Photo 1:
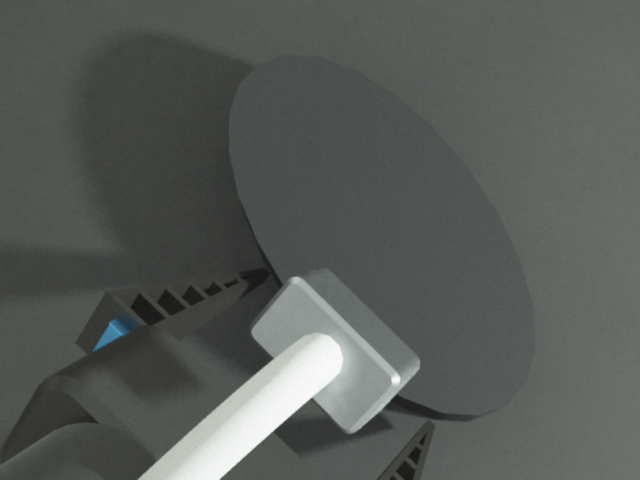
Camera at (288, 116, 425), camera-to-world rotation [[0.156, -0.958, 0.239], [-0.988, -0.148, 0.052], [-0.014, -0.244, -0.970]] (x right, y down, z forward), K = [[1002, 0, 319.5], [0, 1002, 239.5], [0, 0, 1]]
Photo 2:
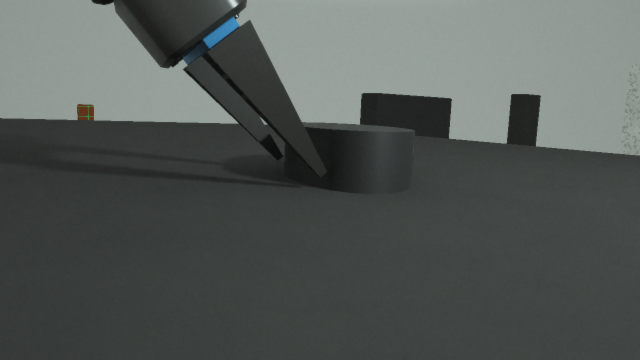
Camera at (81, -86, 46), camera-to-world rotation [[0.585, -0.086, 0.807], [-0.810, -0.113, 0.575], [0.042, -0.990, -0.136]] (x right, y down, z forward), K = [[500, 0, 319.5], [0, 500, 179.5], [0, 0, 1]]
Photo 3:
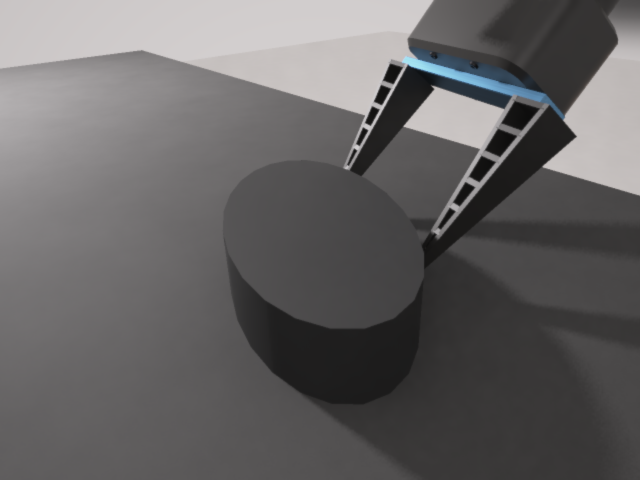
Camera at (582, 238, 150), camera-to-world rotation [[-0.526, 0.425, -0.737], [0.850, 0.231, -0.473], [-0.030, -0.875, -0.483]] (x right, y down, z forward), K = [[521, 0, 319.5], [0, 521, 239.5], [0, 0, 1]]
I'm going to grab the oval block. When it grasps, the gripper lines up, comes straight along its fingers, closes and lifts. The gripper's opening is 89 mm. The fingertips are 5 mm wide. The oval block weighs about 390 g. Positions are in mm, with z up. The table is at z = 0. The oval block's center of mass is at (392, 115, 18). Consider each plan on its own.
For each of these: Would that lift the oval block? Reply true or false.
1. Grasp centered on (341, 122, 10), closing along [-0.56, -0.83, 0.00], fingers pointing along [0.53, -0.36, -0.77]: false
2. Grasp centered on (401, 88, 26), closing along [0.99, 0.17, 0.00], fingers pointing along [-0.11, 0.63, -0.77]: false
